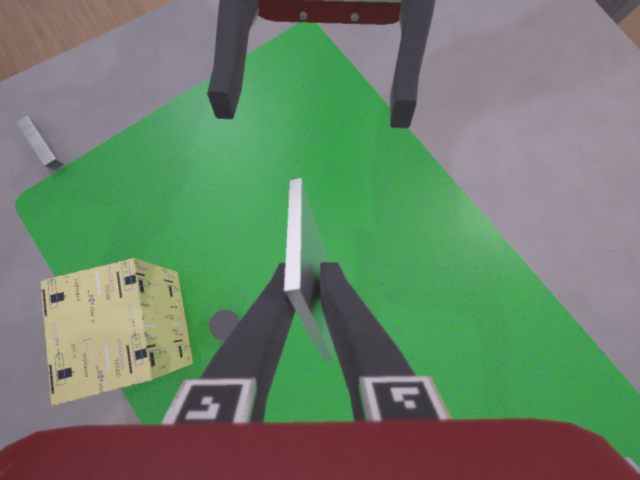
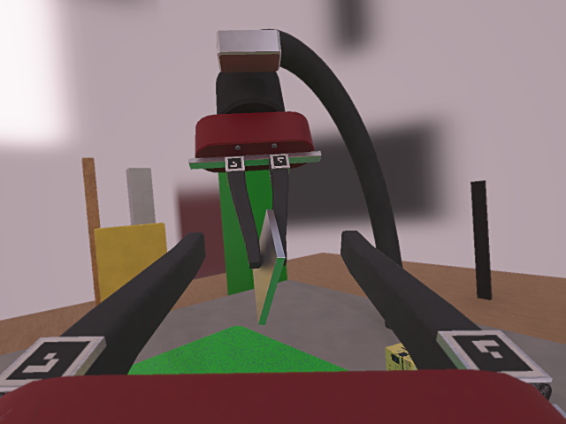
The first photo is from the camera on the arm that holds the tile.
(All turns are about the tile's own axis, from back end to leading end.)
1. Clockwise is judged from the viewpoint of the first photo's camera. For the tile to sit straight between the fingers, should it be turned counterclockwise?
No

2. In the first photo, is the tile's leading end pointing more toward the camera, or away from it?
Away
